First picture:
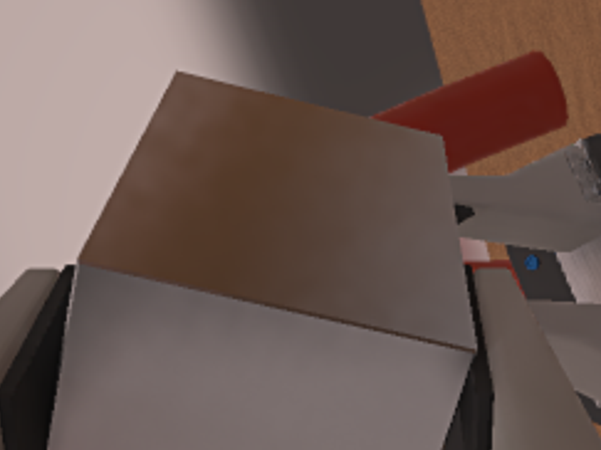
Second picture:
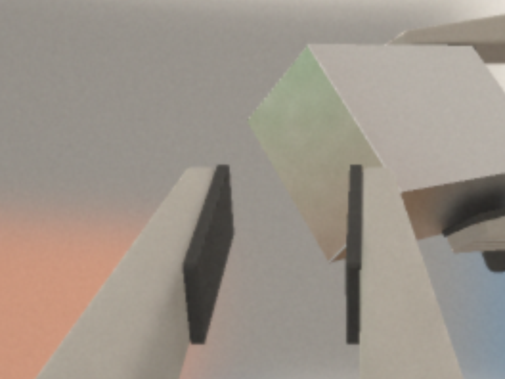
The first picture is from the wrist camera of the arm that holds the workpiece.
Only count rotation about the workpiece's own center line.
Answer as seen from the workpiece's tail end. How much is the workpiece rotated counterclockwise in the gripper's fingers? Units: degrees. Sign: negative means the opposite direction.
-14

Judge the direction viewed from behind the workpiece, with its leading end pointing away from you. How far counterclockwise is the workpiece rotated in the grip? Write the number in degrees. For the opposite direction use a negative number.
-14

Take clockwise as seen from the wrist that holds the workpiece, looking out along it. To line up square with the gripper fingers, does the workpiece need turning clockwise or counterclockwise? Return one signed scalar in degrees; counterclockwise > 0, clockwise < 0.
14

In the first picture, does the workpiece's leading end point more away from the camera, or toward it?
away

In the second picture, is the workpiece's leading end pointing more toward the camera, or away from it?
toward
